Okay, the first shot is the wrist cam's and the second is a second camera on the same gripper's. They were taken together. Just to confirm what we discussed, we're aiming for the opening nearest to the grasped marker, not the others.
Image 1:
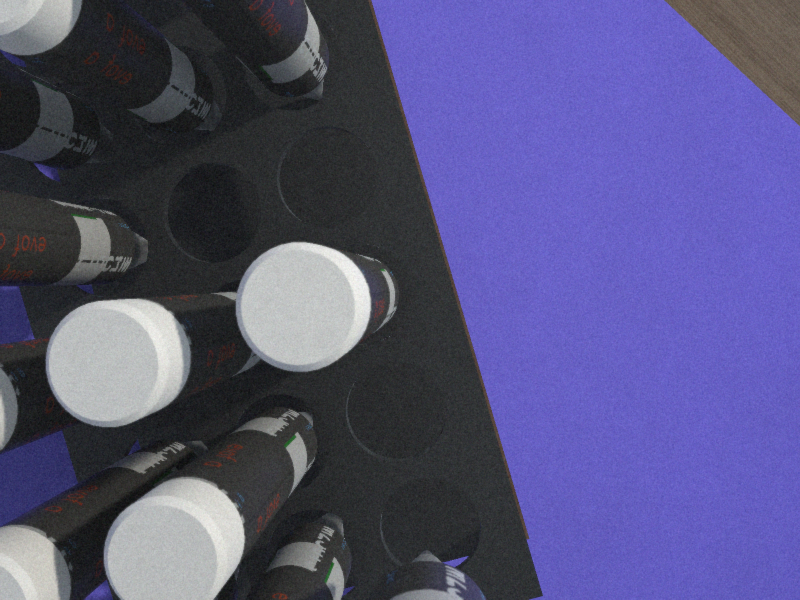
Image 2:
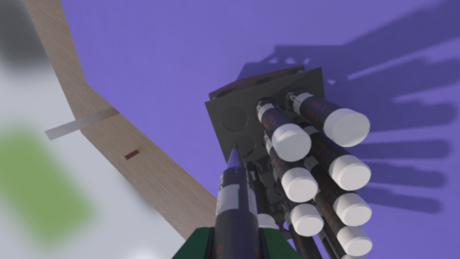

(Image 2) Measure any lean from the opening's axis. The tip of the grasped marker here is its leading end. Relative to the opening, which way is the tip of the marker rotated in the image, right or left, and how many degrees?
Right, 2 degrees
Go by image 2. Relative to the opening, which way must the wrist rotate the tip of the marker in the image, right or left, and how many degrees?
Left, 2 degrees
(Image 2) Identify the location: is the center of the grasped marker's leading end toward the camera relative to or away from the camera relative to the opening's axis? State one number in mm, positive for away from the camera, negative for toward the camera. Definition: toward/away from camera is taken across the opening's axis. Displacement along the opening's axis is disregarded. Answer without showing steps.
6.7
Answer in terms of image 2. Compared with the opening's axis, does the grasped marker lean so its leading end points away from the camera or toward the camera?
Toward
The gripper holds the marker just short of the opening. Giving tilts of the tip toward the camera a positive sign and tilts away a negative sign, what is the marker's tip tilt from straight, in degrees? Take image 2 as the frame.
+6°
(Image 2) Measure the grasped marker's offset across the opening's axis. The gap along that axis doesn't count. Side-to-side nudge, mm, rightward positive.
0.8 mm
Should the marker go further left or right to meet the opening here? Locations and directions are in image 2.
right
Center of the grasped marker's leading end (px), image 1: (426, 555)
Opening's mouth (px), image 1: (430, 528)
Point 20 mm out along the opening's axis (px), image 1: (427, 563)
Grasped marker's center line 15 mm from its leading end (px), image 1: (426, 581)
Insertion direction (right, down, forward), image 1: [0.07, -0.03, 1.00]
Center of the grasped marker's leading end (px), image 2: (236, 143)
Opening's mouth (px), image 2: (234, 119)
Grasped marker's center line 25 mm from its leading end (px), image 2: (236, 167)
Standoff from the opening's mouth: 33.2 mm
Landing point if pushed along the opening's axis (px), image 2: (234, 127)
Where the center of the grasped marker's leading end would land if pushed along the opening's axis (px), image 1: (431, 497)
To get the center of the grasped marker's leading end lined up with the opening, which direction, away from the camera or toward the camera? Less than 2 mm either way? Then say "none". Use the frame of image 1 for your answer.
Away
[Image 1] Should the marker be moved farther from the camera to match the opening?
Yes
